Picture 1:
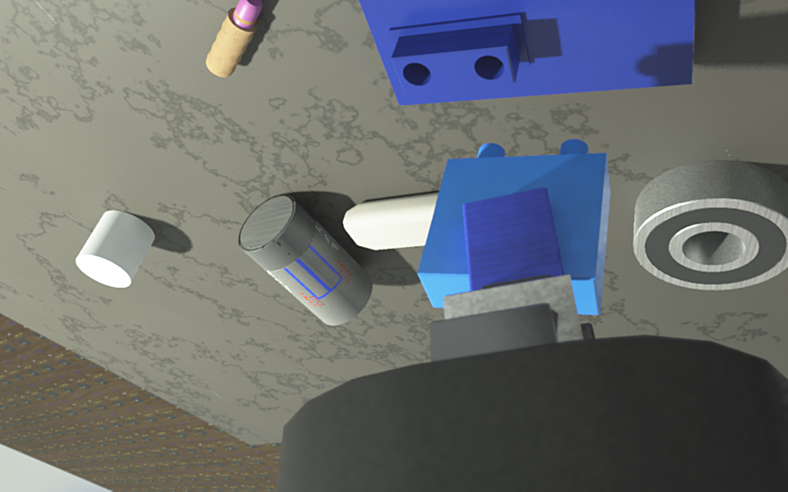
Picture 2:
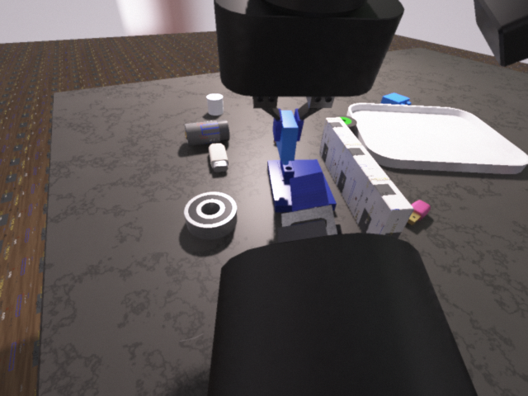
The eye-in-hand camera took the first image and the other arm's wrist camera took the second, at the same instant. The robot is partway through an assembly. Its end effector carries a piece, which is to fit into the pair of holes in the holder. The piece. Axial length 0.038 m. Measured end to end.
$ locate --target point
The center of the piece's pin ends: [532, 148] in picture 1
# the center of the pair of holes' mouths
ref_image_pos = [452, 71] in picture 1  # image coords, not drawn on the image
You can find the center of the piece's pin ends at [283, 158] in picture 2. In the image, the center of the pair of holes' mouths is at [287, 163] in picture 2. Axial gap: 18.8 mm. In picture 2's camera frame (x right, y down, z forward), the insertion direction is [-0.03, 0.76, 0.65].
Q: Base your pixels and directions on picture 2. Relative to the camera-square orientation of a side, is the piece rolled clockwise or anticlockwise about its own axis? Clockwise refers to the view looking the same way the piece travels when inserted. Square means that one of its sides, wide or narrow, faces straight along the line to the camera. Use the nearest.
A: Anticlockwise
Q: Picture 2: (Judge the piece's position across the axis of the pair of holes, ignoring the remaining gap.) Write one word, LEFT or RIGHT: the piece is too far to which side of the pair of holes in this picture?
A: LEFT
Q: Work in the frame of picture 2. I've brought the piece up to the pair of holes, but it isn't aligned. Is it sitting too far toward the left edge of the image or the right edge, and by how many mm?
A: The left edge, 3.7 mm
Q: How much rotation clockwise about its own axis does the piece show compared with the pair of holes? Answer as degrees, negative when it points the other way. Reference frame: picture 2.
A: 0
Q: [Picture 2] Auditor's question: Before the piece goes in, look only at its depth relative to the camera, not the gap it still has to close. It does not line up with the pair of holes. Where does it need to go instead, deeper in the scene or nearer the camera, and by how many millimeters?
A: Deeper in the scene, 21.2 mm
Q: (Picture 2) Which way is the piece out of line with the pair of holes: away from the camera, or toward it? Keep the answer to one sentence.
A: It is out of line toward the camera.
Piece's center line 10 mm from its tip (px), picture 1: [526, 182]
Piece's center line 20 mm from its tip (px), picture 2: [285, 138]
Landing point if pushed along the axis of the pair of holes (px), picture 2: [282, 175]
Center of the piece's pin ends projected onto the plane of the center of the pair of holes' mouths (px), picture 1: [542, 90]
